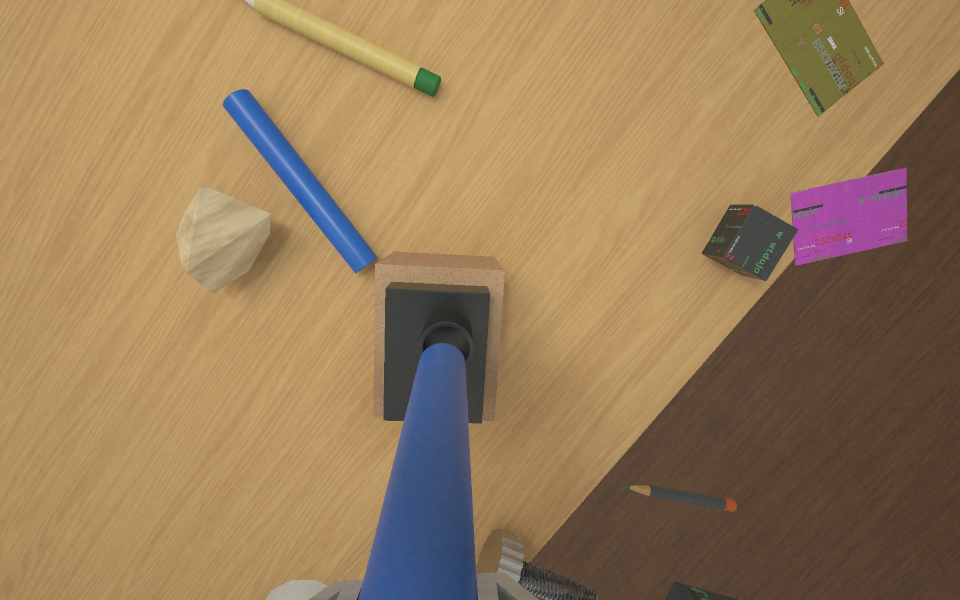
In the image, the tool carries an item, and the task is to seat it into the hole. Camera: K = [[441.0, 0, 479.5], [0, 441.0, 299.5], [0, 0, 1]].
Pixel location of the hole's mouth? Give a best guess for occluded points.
[446, 349]
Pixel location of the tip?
[442, 365]
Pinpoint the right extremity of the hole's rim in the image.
[469, 351]
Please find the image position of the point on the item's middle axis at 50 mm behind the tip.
[436, 422]
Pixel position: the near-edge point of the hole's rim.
[448, 326]
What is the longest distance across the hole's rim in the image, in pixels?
47 px
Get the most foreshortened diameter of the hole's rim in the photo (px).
45 px
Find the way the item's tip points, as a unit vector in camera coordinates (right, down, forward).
[-0.05, -0.20, 0.98]
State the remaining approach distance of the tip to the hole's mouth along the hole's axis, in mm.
21.3 mm
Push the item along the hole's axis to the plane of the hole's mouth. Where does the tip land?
[443, 349]
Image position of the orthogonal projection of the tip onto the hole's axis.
[444, 365]
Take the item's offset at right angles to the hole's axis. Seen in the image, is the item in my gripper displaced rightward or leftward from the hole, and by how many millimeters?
Leftward, 1.1 mm
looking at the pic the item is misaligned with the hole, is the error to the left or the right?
to the left
